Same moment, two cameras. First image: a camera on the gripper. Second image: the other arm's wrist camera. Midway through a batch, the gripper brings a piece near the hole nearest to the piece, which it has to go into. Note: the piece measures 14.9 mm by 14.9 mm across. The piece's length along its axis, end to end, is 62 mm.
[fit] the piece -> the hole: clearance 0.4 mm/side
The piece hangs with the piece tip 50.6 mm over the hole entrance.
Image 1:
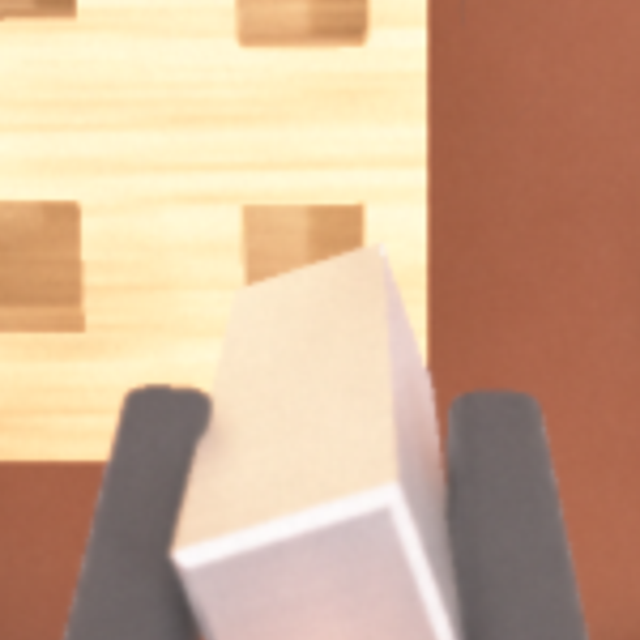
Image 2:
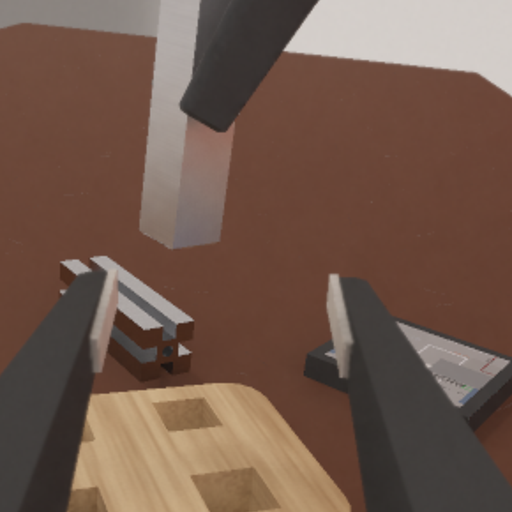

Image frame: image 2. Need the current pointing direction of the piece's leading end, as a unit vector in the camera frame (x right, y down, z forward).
[-0.13, 0.93, 0.35]
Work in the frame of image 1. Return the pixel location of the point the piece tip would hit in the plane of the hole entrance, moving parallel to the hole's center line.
[331, 222]
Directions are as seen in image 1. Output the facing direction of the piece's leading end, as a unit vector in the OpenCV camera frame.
[0.03, -0.24, 0.97]
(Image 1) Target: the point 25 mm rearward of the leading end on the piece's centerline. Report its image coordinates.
[330, 423]
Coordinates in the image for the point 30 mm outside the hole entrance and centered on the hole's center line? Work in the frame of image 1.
[301, 330]
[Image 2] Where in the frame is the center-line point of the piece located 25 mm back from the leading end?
[189, 144]
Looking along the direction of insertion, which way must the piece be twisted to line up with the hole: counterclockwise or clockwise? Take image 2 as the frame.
clockwise
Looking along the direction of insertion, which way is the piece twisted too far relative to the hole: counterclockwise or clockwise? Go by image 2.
counterclockwise
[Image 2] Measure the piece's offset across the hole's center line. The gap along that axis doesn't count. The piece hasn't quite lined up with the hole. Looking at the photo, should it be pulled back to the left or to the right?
It should be pulled back to the right.
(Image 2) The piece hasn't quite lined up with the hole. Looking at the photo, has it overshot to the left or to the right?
It has overshot to the left.
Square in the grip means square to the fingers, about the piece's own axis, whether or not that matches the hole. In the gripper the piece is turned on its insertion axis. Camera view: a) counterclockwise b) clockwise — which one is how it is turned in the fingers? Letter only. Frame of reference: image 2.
a
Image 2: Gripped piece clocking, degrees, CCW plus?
+20°
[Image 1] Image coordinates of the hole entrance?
[304, 265]
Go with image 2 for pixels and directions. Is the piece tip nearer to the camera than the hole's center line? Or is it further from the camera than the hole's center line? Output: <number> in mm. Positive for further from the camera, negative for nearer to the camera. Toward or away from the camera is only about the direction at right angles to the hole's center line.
1.4
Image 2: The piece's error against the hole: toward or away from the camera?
Away
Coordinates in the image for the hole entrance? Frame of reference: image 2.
[187, 414]
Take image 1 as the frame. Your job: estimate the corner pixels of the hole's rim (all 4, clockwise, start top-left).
[240, 204], [366, 203], [367, 324], [243, 325]
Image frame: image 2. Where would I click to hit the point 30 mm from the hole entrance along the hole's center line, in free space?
[196, 315]
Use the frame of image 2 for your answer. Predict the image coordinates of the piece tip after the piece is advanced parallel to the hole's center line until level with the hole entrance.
[164, 409]
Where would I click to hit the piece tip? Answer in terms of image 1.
[333, 334]
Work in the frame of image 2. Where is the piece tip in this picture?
[178, 238]
